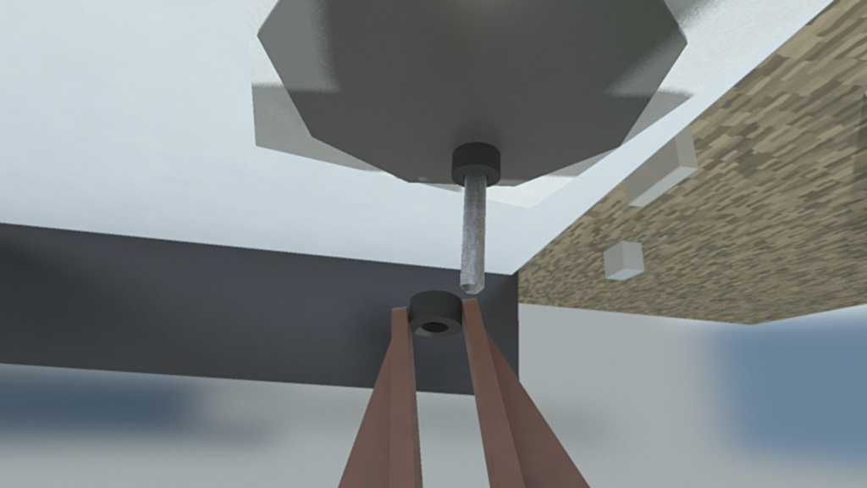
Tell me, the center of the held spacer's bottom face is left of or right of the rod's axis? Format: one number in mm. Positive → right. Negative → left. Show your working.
Leading end at (436, 301), rod at (472, 292)
Gap along the axis ≈ 1.9 mm
Pushed straight on, it lands at (436, 295)
Its miss has a component of 35.4 px left
Scale that way ≈ 3.46 px/mm
Offset = 35.4 / 3.46 = 10.2 mm
Answer: -10.2
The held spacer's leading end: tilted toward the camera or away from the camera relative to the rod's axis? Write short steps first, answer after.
If it were straight, the held spacer would be seen about 78° from end-on
It's seen about 64° from end-on
Its back end leans 78 - 64 = 14° toward the camera, so its leading end points away from the camera
Answer: Away
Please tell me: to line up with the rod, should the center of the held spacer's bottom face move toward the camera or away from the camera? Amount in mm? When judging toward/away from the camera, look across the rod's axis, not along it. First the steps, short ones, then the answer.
Leading end at (436, 301), rod at (472, 292)
Gap along the axis ≈ 1.9 mm
Pushed straight on, it lands at (436, 295)
Its miss has a component of 5.1 px away from the camera
Scale that way ≈ 0.81 px/mm
Offset = 5.1 / 0.81 = 6.3 mm
Answer: 6.3 mm toward
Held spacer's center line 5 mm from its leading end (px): (435, 317)
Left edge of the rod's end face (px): (465, 292)
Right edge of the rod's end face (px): (478, 292)
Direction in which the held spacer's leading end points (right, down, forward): [0.03, -0.83, 0.56]
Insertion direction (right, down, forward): [0.06, -0.93, 0.36]
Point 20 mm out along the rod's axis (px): (469, 366)
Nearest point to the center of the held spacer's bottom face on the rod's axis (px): (471, 298)
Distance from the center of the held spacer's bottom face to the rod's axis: 12.0 mm
